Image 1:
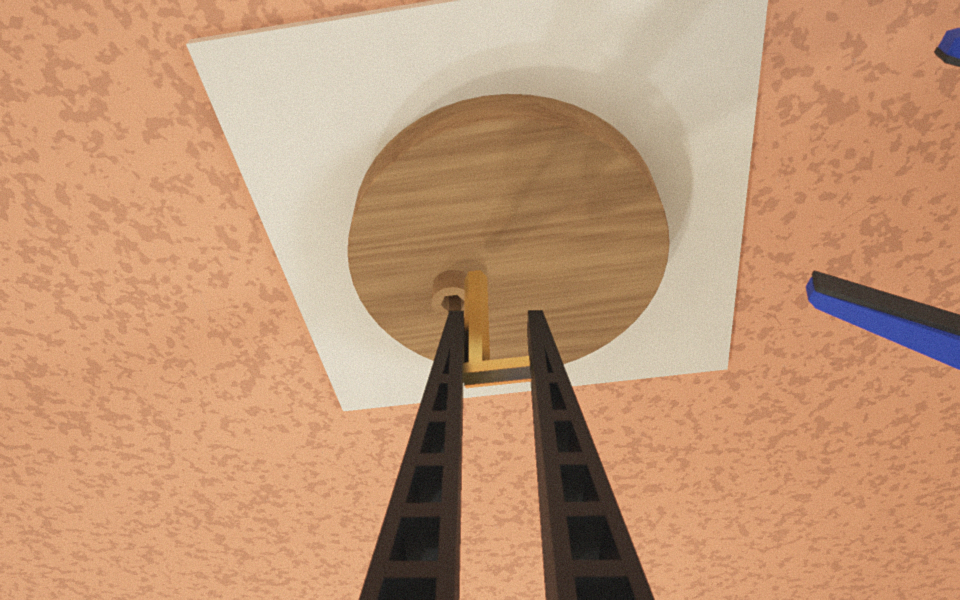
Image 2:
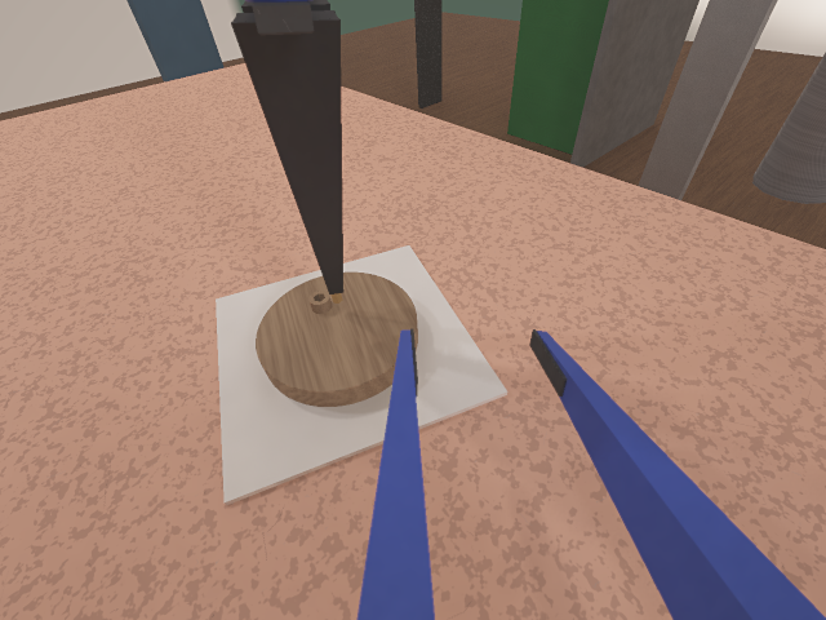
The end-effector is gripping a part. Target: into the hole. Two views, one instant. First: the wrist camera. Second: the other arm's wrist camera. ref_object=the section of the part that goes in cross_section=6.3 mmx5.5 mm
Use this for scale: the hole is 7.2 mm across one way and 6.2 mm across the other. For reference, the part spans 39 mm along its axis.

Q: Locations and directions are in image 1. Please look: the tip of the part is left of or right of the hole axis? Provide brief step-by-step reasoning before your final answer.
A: Tip at (475, 277), hole at (452, 303)
Gap along the axis ≈ 1.0 mm
Pushed straight in, it lands at (475, 275)
Its miss has a component of 22.6 px right
Scale that way ≈ 3.58 px/mm
Offset = 22.6 / 3.58 = 6.3 mm
Final answer: Right
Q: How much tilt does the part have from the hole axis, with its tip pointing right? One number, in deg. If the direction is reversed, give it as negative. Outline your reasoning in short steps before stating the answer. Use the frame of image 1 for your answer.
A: Tip at (475, 277)
30 mm back along its center line: (477, 356)
If it were straight, that would be at (476, 356)
The difference has a component of 0.5 px right
At about 4.13 px/mm, that's 0.5 / 4.13 = 0.1 mm
Its rear end leans asin(0.1 / 30) = 0° that way
Final answer: 0
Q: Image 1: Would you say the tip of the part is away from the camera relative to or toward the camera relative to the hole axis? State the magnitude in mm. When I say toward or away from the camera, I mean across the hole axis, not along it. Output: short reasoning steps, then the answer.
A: Image 1: tip at (475, 277), hole at (452, 303)
Image 2: tip at (337, 300), hole at (319, 297)
Let g be the gap along the axis, d the offset away from image 1's camera, and s the offset to the right in image 1
s ≈ 6.3 mm
In image 1 it looks -7.3 mm out along the axis: 0.66 g + 0.75 d - 0.02 s = -7.3
In image 2 it looks 9.3 mm across the axis (right is positive): -0.99 d - 0.16 s = 9.3
Solving: g = 1.0 mm, d = -10.4 mm
Final answer: 10.4 mm toward
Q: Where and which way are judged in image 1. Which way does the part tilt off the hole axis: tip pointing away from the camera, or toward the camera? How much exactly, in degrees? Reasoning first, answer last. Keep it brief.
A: Tip at (475, 277)
30 mm back along its center line: (477, 356)
If it were straight, that would be at (476, 356)
The difference has a component of 0.2 px away from the camera
At about 2.89 px/mm, that's 0.2 / 2.89 = 0.1 mm
Its rear end leans asin(0.1 / 30) = 0° that way
Final answer: 0 deg
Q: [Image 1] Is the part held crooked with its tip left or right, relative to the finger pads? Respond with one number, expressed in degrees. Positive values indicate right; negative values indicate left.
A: -1
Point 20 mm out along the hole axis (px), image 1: (451, 354)
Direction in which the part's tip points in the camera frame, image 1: [-0.01, -0.66, 0.75]
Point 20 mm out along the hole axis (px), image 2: (311, 270)
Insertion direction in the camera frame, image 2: [0.05, 0.70, 0.71]
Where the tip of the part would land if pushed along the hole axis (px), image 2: (338, 301)
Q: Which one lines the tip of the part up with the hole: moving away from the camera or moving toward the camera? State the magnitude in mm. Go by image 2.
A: 7.7 mm away
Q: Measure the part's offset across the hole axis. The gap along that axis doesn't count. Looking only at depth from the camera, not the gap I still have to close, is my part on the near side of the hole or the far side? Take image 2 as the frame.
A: It's on the near side.
